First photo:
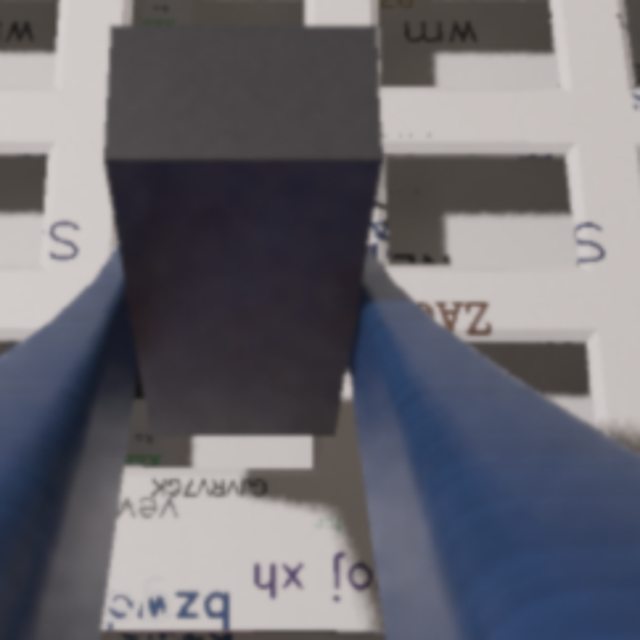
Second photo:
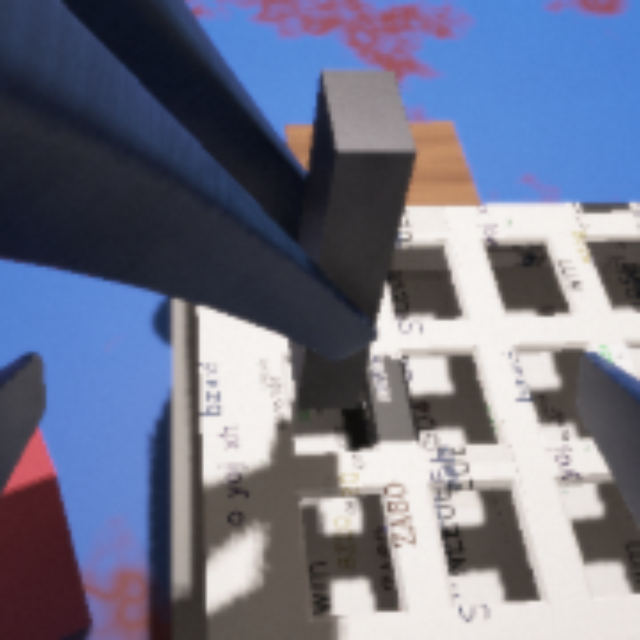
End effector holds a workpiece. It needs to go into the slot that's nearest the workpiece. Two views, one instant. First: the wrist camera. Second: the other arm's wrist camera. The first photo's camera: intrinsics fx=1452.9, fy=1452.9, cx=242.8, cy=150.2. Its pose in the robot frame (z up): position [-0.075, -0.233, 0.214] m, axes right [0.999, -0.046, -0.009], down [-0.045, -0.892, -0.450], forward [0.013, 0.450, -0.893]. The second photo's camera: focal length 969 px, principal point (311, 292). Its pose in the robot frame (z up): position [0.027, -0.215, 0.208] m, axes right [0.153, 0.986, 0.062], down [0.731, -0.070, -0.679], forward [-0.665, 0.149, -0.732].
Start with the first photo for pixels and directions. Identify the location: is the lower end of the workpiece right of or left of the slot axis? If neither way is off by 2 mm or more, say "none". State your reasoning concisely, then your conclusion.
Tip at (243, 385), slot at (211, 400)
Gap along the axis ≈ 14.5 mm
Pushed straight in, it lands at (244, 426)
Its miss has a component of 31.0 px right
Scale that way ≈ 9.37 px/mm
Offset = 31.0 / 9.37 = 3.3 mm
Answer: Right

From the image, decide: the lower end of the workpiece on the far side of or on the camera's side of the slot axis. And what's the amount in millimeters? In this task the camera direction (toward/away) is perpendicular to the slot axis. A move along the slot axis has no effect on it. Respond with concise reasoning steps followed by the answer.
The first photo: tip at (243, 385), slot at (211, 400)
The second photo: tip at (320, 367), slot at (328, 400)
Let g be the gap along the axis, d the offset away from the first photo's camera, and s the offset to the right in the first photo
s ≈ 3.3 mm
In the first photo it looks 1.2 mm out along the axis: 0.29 g + 0.96 d - 0.03 s = 1.2
In the second photo it looks 5.4 mm out along the axis: 0.6 g + 0.23 d - 0.77 s = 5.4
Solving: g = 14.4 mm, d = -3.0 mm
Answer: 3.0 mm to the camera's side

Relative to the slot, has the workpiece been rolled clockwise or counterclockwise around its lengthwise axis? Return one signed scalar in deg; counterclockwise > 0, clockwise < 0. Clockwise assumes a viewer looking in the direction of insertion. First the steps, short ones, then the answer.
Across its tip, its midline runs from (153, 385) to (333, 385)
Matched to the slot, that would run from (153, 384) to (333, 385)
So it's rolled about 0°
Answer: 0

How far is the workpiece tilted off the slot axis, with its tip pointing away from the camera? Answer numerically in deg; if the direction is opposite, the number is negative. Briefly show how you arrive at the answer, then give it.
Tip at (243, 385)
50 mm back along its center line: (243, 128)
If it were straight, that would be at (236, 155)
The difference has a component of 26.6 px away from the camera
At about 13.29 px/mm, that's 26.6 / 13.29 = 2.0 mm
Its top leans asin(2.0 / 50) = 2° that way, so its tip points towards the camera
Answer: -2
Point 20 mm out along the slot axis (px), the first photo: (205, 337)
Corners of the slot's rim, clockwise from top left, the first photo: (115, 337), (310, 338), (312, 466), (108, 465)
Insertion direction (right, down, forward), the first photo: [0.01, 0.45, 0.89]
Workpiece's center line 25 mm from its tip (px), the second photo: (338, 267)
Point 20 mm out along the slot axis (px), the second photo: (337, 330)
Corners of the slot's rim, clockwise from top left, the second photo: (285, 357), (358, 354), (374, 447), (295, 451)
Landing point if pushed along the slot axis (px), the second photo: (315, 417)

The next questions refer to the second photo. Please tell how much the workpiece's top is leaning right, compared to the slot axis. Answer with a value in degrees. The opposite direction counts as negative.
2
